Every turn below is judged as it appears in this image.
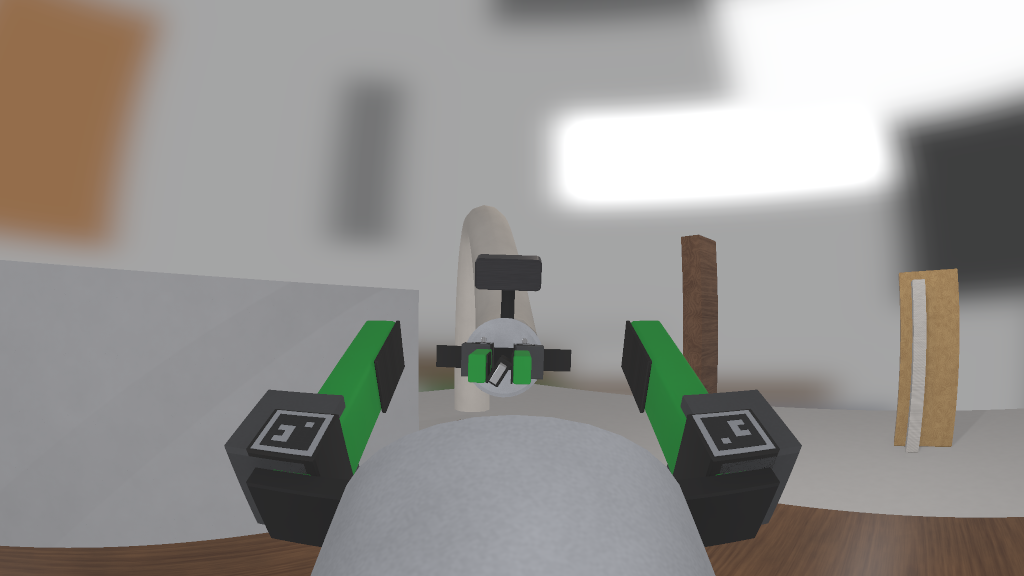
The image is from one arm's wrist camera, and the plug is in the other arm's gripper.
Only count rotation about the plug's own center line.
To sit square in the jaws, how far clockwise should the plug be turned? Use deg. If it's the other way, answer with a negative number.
-30

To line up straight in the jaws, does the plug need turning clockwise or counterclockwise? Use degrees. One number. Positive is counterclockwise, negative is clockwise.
+30
